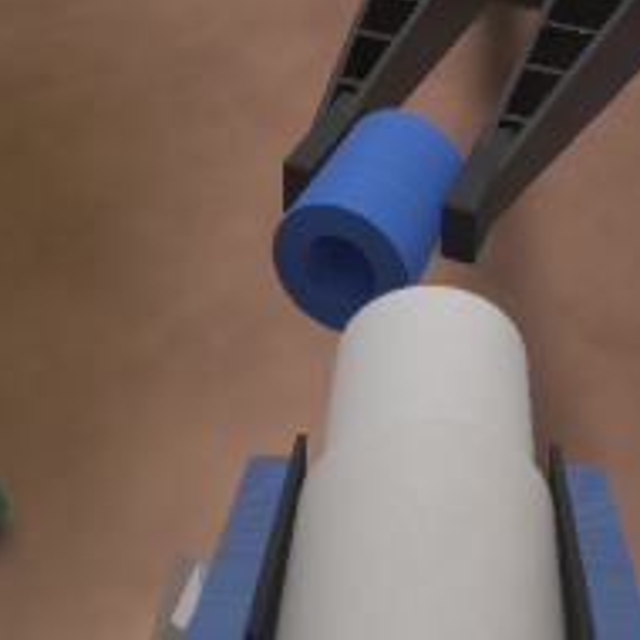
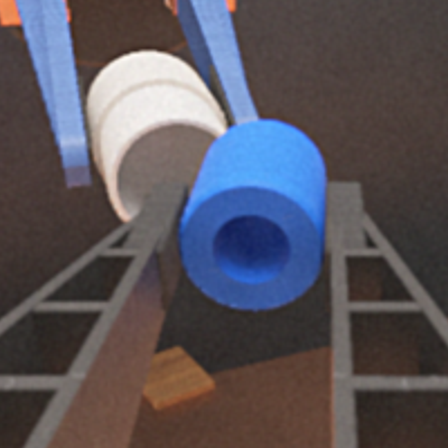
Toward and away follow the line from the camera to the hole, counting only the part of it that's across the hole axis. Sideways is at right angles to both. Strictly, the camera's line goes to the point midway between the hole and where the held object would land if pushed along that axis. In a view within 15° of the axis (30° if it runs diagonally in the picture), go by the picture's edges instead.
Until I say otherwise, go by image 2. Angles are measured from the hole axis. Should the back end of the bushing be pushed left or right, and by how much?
Right, 17°
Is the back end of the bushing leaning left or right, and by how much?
Left, 17°
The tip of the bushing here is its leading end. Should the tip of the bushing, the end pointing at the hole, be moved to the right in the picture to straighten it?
No
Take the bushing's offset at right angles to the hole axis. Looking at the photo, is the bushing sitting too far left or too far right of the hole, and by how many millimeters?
Too far right, 13 mm
